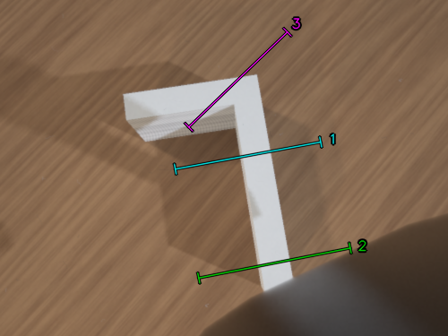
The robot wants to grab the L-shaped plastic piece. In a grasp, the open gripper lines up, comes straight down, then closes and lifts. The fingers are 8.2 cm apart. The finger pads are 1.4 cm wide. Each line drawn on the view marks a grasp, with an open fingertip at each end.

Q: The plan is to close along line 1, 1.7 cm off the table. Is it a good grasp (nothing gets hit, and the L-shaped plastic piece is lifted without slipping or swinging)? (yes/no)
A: yes
